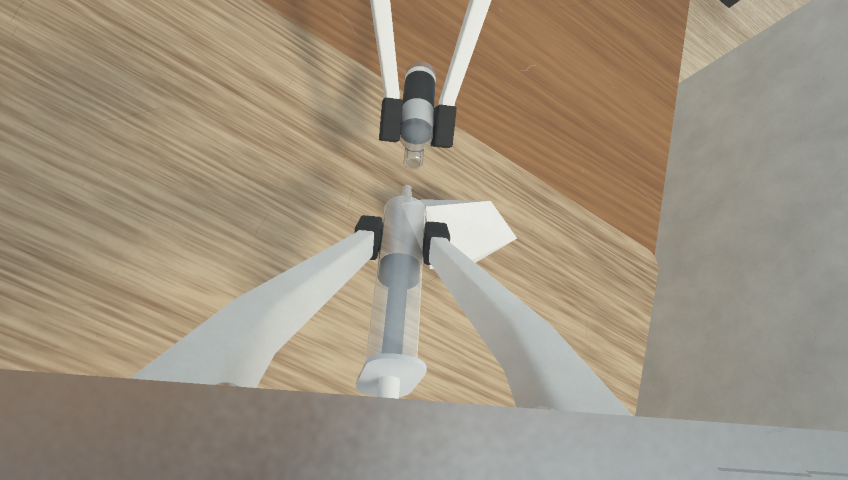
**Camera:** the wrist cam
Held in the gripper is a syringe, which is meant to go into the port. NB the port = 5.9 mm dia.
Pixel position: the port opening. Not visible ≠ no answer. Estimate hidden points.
(413, 163)
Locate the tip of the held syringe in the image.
(407, 187)
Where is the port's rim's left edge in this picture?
(406, 163)
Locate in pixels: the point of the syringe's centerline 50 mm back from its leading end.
(397, 291)
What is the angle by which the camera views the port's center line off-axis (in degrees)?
45.2°
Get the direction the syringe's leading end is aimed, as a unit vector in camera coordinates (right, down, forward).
[0.04, -0.79, 0.61]
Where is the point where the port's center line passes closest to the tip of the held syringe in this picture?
(411, 186)
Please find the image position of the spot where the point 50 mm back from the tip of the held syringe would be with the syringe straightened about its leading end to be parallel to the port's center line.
(397, 293)
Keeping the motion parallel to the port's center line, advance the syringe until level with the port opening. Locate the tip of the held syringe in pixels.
(409, 165)
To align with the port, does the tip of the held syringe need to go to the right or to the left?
Right
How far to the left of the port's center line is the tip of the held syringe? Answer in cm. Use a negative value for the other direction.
+0.2
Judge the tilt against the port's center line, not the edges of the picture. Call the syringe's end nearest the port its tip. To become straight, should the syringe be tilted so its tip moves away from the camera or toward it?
It should be tilted so its tip moves toward the camera.
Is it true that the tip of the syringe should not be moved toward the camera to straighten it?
No
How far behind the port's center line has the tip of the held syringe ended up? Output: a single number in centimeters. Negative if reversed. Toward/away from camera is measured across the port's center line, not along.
+0.1
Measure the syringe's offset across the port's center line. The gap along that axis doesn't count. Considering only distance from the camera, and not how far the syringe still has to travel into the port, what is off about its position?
It is too far from the camera
